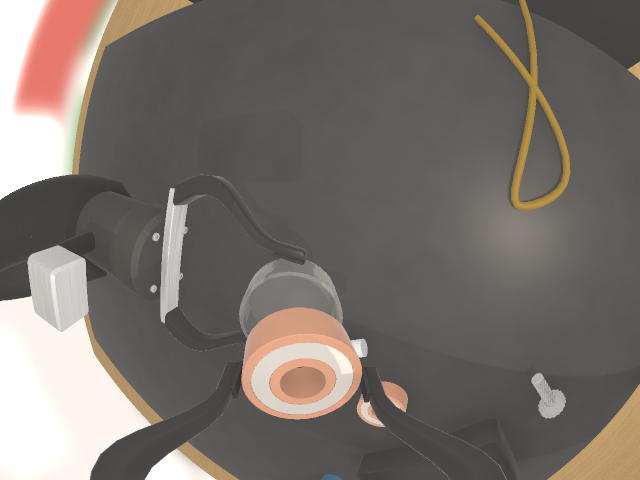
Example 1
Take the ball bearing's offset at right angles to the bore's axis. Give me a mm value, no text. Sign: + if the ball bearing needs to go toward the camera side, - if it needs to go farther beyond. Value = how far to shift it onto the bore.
7.2
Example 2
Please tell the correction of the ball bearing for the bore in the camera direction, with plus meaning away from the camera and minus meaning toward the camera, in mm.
-7.2 mm
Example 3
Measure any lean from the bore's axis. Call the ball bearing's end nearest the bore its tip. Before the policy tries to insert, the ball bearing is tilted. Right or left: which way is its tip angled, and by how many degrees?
Left, 5 degrees
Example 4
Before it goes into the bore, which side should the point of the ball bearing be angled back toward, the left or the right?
It should be angled back toward the right.
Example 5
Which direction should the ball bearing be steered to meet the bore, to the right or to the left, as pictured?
It should be steered to the left.
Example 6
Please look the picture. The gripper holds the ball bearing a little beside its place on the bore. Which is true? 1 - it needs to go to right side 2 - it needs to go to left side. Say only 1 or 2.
2
